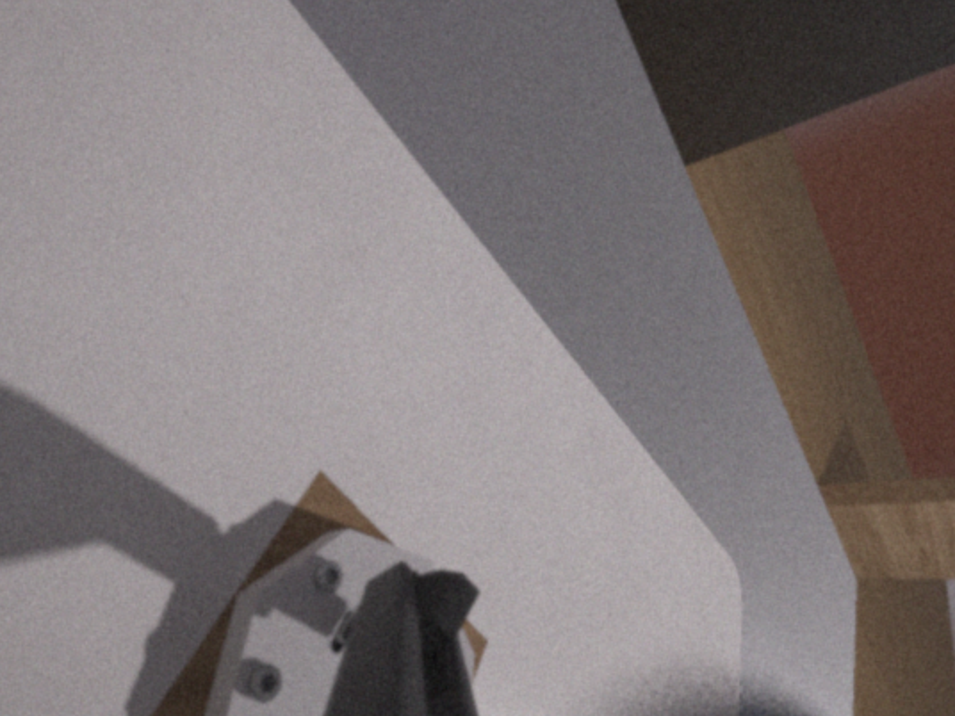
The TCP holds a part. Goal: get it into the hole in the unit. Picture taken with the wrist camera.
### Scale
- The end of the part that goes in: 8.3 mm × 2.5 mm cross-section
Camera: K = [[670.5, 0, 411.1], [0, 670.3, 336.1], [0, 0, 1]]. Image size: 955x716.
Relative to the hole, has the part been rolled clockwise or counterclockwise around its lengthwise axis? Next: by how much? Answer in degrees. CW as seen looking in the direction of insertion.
clockwise, 6°
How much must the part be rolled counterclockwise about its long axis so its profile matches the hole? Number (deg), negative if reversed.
6
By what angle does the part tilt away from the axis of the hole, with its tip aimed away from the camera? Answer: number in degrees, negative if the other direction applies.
6
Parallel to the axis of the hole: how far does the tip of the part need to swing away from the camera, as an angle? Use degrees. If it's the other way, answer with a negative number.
-6
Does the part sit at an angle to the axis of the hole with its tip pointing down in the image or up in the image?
down
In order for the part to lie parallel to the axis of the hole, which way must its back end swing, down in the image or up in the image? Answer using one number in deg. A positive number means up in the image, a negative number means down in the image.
-4
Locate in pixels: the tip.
(349, 623)
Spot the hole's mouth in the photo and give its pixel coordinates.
(344, 631)
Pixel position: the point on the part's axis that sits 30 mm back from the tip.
(440, 608)
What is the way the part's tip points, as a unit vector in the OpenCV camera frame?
[-0.57, 0.40, 0.72]
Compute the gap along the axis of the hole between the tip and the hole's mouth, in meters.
0.001 m
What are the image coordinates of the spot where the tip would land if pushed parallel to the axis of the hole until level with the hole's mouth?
(346, 623)
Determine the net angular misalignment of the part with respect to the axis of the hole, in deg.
8°
